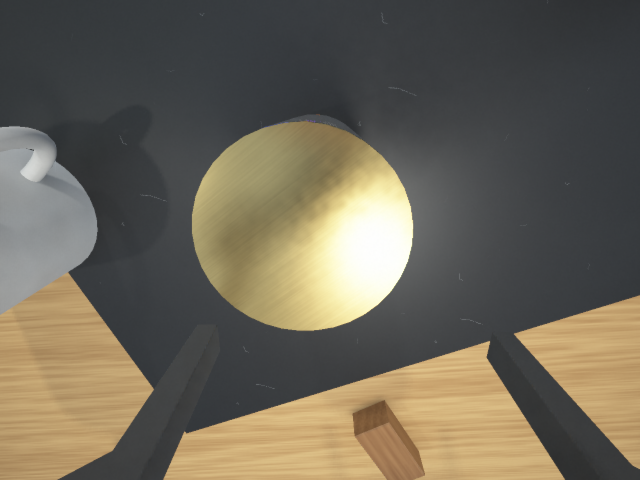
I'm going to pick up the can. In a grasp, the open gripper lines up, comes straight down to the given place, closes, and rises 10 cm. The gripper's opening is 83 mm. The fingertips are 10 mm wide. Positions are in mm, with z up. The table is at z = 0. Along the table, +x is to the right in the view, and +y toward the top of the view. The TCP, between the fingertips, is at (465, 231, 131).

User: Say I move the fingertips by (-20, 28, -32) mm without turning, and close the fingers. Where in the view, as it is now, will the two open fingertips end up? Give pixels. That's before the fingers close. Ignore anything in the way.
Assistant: (183, 219) and (409, 224)

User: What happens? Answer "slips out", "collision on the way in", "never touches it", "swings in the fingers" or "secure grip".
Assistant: secure grip

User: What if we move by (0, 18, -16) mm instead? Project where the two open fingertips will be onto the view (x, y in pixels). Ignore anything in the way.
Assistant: (226, 263) and (477, 268)

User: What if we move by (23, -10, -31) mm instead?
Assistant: (299, 310) and (507, 316)
